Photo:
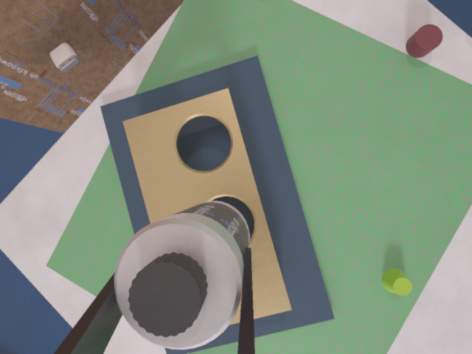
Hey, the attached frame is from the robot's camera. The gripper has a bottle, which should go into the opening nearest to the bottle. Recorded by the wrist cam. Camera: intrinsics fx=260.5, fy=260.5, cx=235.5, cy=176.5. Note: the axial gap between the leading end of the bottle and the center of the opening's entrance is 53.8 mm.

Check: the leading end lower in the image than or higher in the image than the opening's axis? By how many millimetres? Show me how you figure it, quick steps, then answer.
Leading end at (214, 235), opening at (226, 224)
Gap along the axis ≈ 53.8 mm
Pushed straight in, it lands at (224, 223)
Its miss has a component of 1.0 px toward the top of the picture
Scale that way ≈ 1.05 px/mm
Offset = 1.0 / 1.05 = 1.0 mm
Final answer: 1.0 mm higher

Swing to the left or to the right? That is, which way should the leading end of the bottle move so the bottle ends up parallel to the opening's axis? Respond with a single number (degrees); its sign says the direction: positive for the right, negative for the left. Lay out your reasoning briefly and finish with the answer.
Leading end at (214, 235)
50 mm back along its center line: (199, 254)
If it were straight, that would be at (199, 254)
The difference has a component of 0.0 px to the left
At about 1.76 px/mm, that's 0.0 / 1.76 = 0.0 mm
Its back end leans asin(0.0 / 50) = 0° that way
Final answer: 0

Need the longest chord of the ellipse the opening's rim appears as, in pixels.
57

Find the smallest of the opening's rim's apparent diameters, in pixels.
56

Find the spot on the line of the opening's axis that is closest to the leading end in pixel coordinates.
(217, 237)

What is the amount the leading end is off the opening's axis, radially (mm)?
2.2
